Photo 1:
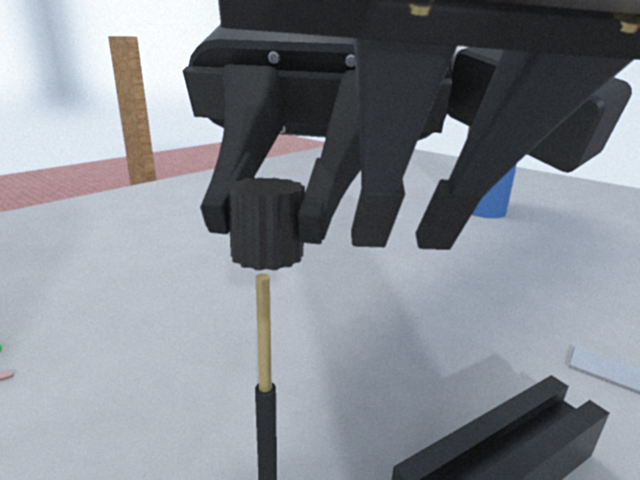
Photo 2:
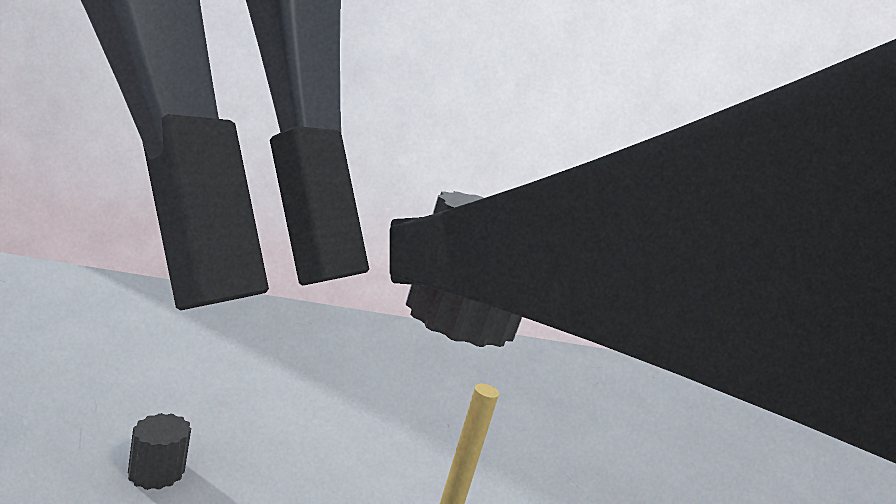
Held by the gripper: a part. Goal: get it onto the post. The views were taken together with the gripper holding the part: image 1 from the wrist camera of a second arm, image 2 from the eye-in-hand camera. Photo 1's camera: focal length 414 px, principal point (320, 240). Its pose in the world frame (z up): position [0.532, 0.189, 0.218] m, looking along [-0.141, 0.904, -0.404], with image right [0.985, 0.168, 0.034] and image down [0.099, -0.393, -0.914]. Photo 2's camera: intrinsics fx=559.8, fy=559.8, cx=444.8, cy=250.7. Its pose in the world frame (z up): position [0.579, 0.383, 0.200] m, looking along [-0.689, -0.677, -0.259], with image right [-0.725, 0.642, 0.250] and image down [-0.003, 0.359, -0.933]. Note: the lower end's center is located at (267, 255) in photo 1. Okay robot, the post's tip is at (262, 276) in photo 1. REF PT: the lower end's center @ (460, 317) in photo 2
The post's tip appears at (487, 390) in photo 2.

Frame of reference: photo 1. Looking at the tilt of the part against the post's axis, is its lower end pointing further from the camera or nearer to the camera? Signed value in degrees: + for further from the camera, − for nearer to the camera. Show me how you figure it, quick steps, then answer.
Lower end at (267, 255)
20 mm back along its center line: (266, 197)
If it were straight, that would be at (266, 198)
The difference has a component of 1.0 px further from the camera
At about 0.99 px/mm, that's 1.0 / 0.99 = 1.0 mm
Its upper end leans asin(1.0 / 20) = 3° that way, so its lower end points nearer to the camera
Answer: -3

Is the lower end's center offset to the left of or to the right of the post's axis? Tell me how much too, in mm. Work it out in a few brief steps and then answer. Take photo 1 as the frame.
Lower end at (267, 255), post at (262, 276)
Gap along the axis ≈ 13.5 mm
Pushed straight on, it lands at (268, 290)
Its miss has a component of 5.1 px to the right
Scale that way ≈ 2.8 px/mm
Offset = 5.1 / 2.8 = 1.8 mm
Answer: 1.8 mm right

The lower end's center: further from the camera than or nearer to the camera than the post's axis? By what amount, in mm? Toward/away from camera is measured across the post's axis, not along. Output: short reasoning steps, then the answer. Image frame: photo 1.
Photo 1: lower end at (267, 255), post at (262, 276)
Photo 2: lower end at (460, 317), post at (487, 390)
Let g be the gap along the axis, d the offset away from photo 1's camera, and s the offset to the right in photo 1
s ≈ 1.8 mm
In photo 1 it looks 7.1 mm out along the axis: 0.88 g + 0.48 d = 7.1
In photo 2 it looks -9.8 mm across the axis (right is positive): 0.95 d - 0.32 s = -9.8
Solving: g = 13.4 mm, d = -9.7 mm
Answer: 9.7 mm nearer

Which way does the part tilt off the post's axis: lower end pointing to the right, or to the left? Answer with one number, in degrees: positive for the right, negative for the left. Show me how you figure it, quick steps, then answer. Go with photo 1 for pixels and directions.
Lower end at (267, 255)
20 mm back along its center line: (266, 197)
If it were straight, that would be at (266, 198)
The difference has a component of 0.5 px to the right
At about 3.17 px/mm, that's 0.5 / 3.17 = 0.2 mm
Its upper end leans asin(0.2 / 20) = 1° that way, so its lower end points to the left
Answer: -1
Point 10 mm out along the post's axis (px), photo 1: (262, 252)
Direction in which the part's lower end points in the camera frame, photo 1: [-0.04, 0.93, 0.36]
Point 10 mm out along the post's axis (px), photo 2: (499, 348)
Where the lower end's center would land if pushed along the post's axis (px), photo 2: (444, 372)
